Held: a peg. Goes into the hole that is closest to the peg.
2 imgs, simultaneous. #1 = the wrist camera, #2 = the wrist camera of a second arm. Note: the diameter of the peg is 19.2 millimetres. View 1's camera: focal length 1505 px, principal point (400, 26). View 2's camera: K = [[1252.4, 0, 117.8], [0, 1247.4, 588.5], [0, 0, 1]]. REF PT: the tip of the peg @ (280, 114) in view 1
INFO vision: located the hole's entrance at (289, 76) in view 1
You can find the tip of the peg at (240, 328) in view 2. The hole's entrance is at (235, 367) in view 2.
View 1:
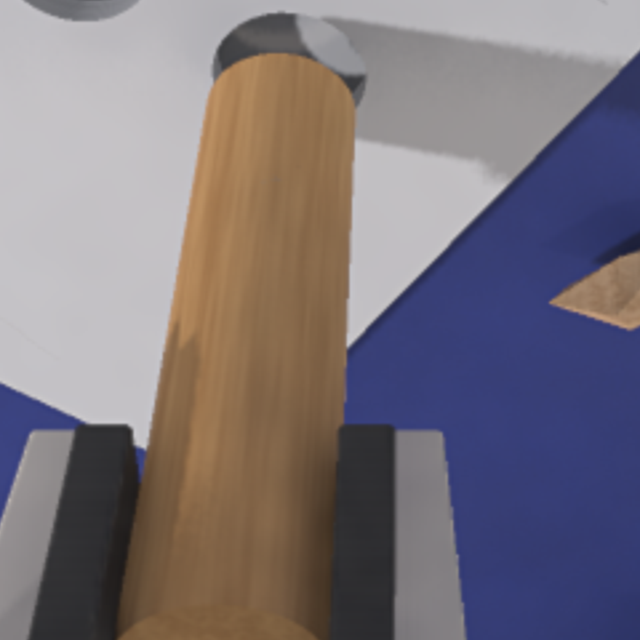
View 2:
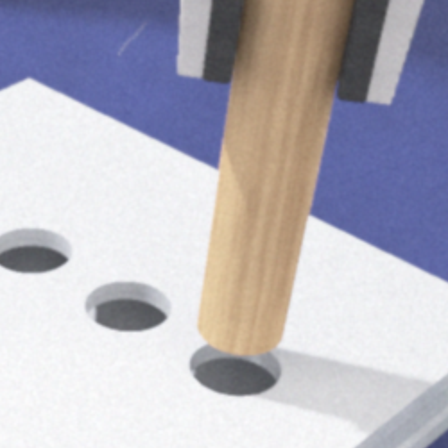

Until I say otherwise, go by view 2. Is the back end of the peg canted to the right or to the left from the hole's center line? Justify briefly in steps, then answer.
Tip at (240, 328)
50 mm back along its center line: (278, 112)
If it were straight, that would be at (268, 110)
The difference has a component of 10.4 px to the right
At about 5.3 px/mm, that's 10.4 / 5.3 = 2.0 mm
Its back end leans asin(2.0 / 50) = 2° that way, so its tip points to the left
Answer: right
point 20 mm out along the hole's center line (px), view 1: (272, 173)
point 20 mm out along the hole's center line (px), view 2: (244, 291)
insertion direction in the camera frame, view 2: [-0.04, 0.67, 0.74]
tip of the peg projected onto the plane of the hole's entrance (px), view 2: (235, 363)
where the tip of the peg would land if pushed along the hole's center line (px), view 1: (288, 68)
